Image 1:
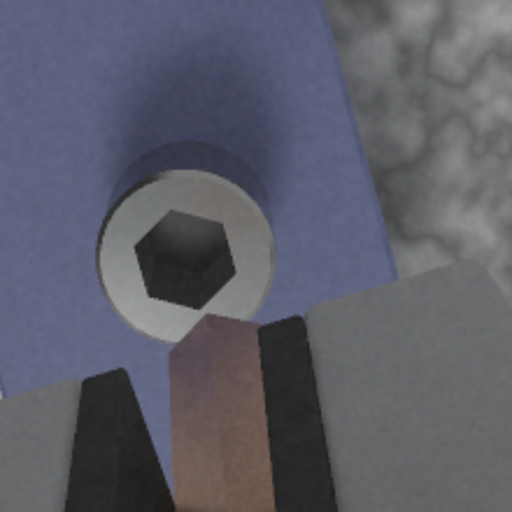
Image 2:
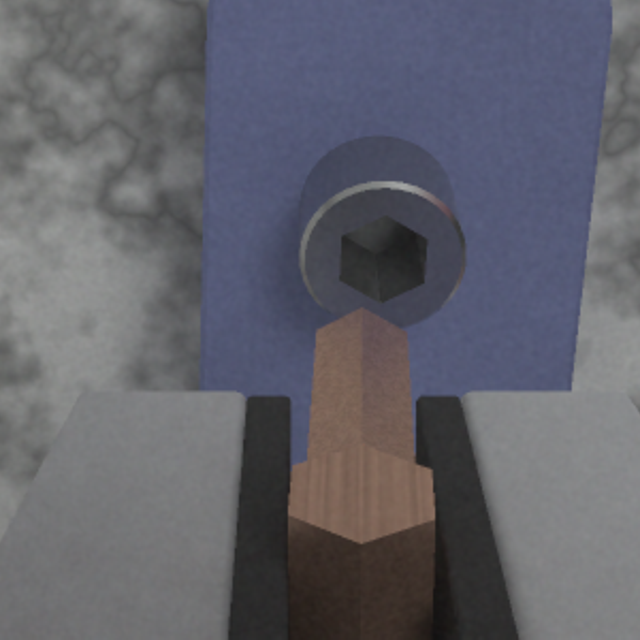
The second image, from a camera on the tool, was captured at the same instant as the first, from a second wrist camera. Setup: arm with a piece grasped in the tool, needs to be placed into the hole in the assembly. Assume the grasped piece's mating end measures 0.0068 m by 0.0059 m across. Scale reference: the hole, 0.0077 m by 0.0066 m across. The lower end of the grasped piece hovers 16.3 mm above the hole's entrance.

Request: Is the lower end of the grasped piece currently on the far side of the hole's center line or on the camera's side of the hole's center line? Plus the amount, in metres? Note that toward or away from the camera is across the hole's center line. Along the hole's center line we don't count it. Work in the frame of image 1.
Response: 0.0009 m to the far side
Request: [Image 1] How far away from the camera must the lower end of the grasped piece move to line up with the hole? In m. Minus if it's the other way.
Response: -0.0009
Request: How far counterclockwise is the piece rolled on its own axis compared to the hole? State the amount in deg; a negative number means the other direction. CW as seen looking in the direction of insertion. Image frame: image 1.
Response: 2
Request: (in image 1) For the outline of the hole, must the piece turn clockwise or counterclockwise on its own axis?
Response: clockwise
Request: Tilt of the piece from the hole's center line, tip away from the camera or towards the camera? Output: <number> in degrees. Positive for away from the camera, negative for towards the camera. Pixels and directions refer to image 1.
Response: -2
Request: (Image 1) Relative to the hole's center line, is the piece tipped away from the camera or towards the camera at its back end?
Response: away
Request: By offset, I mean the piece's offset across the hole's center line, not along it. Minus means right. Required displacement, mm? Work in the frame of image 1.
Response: 2.9 mm
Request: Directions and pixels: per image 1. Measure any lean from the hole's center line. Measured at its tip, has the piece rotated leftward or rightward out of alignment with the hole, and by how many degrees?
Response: Leftward, 3°
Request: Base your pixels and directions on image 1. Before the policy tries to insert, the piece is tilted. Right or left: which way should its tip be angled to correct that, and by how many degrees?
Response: Right, 3 degrees
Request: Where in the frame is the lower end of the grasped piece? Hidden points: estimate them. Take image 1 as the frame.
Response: (223, 361)
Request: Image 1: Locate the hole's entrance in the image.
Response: (185, 260)
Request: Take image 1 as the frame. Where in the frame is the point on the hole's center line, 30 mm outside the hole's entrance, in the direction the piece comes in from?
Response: (166, 440)
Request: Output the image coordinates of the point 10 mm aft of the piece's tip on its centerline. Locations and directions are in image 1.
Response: (232, 437)
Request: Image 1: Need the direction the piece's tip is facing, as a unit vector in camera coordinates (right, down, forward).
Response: [-0.03, -0.11, 0.99]
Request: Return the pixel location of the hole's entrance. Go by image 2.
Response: (383, 259)
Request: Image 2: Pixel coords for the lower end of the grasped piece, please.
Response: (361, 351)
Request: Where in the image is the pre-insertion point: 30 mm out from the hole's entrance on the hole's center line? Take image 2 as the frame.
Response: (412, 513)
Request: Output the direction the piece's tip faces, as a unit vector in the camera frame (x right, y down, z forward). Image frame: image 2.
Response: [0.05, -0.25, 0.97]
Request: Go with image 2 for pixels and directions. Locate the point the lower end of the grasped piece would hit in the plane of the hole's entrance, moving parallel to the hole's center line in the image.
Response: (353, 237)
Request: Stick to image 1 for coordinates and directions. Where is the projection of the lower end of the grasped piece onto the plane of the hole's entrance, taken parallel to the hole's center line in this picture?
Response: (224, 275)
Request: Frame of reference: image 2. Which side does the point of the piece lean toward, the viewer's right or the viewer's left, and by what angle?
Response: The viewer's right, 2°
